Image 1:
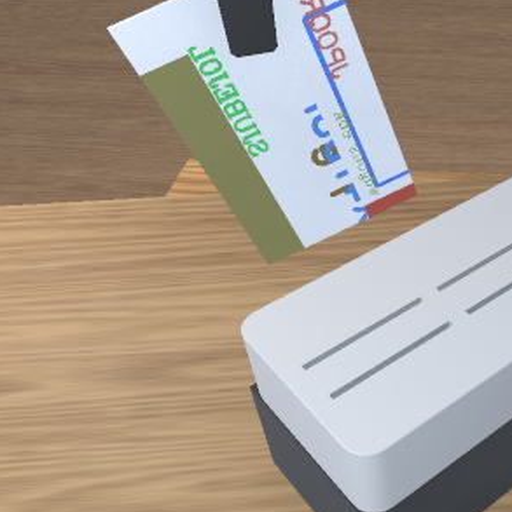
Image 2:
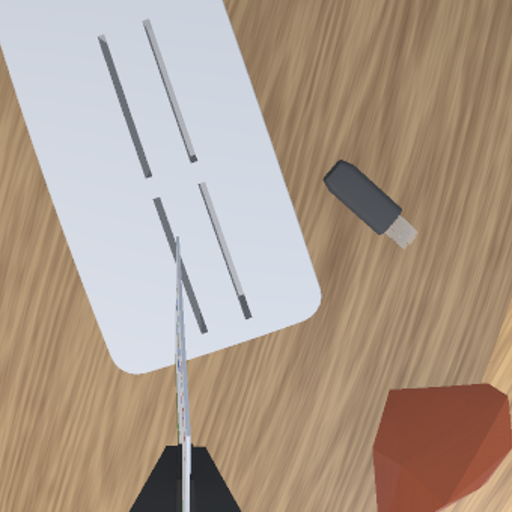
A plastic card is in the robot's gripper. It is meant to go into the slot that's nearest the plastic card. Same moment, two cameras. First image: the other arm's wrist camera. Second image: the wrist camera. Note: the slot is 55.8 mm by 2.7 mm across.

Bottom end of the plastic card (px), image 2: [177, 313]
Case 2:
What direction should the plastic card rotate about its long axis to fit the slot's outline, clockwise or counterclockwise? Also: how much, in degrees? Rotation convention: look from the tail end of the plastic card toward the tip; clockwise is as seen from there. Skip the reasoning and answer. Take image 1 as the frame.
Counterclockwise, 19 degrees
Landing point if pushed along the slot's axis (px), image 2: [179, 275]
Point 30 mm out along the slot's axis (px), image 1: [358, 273]
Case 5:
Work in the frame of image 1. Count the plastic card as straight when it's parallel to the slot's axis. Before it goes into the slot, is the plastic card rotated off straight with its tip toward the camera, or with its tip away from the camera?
It's rotated with its tip away from the camera.
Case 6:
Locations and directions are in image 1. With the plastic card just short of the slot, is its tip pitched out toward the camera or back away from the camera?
Back away from the camera
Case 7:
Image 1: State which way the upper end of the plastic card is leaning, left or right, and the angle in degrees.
Left, 15 degrees
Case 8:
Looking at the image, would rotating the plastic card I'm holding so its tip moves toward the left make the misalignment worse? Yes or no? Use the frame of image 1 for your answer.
No
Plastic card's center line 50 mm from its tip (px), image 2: [181, 418]
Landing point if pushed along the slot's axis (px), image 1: [357, 332]
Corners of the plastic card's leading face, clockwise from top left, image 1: [272, 262], [413, 195], [414, 197], [273, 263]
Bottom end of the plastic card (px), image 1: [343, 229]
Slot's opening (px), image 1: [365, 331]
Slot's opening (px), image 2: [180, 267]
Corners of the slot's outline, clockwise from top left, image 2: [152, 199], [159, 196], [208, 332], [201, 334]
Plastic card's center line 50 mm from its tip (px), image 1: [279, 105]
